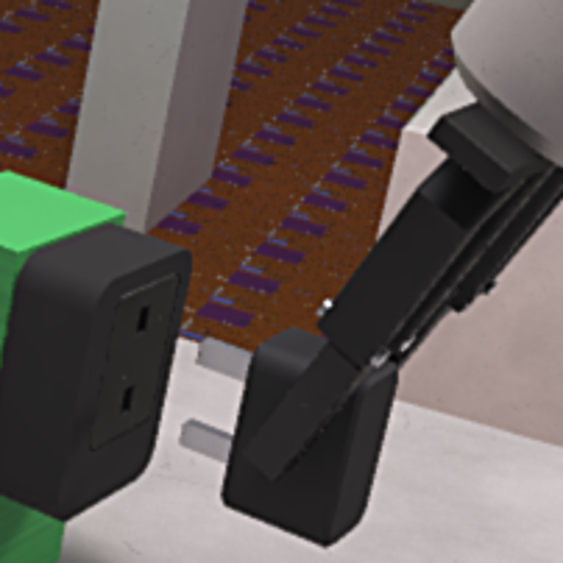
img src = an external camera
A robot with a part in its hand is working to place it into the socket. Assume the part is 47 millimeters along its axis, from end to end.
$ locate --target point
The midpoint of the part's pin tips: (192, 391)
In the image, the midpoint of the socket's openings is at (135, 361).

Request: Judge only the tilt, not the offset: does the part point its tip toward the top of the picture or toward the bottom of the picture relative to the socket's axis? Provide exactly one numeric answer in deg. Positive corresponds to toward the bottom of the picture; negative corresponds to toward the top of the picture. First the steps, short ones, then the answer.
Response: Tip at (192, 391)
30 mm back along its center line: (301, 433)
If it were straight, that would be at (301, 433)
The difference has a component of 0.0 px toward the bottom of the picture
At about 4.16 px/mm, that's 0.0 / 4.16 = 0.0 mm
Its back end leans asin(0.0 / 30) = 0° that way
=> 0

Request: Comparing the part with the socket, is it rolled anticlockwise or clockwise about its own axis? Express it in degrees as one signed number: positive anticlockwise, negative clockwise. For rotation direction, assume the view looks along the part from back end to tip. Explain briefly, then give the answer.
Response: Across its tip, its midline runs from (181, 442) to (203, 338)
Matched to the socket, that would run from (181, 442) to (203, 338)
So it's rolled about 0°
=> 0

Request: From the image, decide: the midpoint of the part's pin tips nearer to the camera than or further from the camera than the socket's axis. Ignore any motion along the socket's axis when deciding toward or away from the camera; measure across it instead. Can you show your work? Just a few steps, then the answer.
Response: Tip at (192, 391), socket at (135, 361)
Gap along the axis ≈ 15.5 mm
Pushed straight in, it lands at (138, 370)
Its miss has a component of 6.3 px further from the camera
Scale that way ≈ 1.57 px/mm
Offset = 6.3 / 1.57 = 4.0 mm
=> Further

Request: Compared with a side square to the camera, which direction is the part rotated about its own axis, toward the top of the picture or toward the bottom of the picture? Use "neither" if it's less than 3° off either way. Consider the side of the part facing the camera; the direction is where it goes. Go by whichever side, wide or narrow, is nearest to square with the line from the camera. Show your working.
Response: Across its tip, its midline runs from (181, 442) to (203, 338)
Square to the camera, that would run from (172, 444) to (213, 337)
So it's rolled about 23° toward the bottom of the picture
=> Down

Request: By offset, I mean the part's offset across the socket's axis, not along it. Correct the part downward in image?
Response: No

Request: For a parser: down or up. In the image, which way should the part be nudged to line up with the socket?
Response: up

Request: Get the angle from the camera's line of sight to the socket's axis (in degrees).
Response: 67

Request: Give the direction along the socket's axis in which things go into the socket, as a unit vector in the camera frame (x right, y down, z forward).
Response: [-0.83, -0.31, 0.46]

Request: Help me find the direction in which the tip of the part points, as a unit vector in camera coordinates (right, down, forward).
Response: [-0.83, -0.31, 0.46]
